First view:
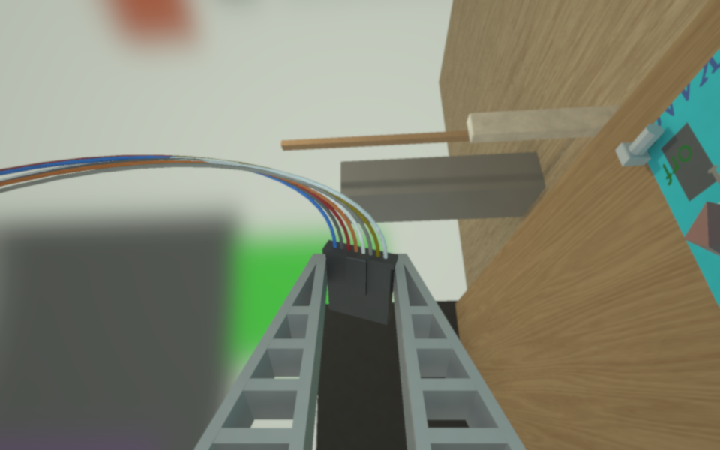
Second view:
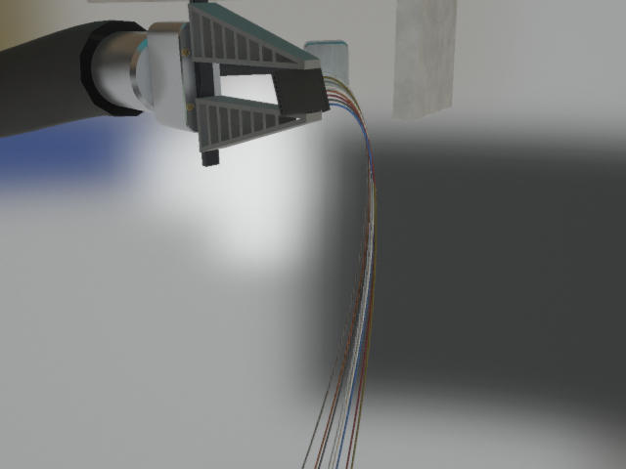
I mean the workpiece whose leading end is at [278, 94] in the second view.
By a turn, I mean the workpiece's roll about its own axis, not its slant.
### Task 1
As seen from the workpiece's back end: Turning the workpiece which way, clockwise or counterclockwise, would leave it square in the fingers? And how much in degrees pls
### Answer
19 deg counterclockwise
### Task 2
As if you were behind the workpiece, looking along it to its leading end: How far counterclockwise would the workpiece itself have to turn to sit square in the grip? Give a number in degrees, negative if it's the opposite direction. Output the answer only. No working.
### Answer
19
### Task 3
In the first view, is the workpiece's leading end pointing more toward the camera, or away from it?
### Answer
away
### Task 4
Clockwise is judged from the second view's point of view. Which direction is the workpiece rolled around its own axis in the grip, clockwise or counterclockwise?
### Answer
counterclockwise
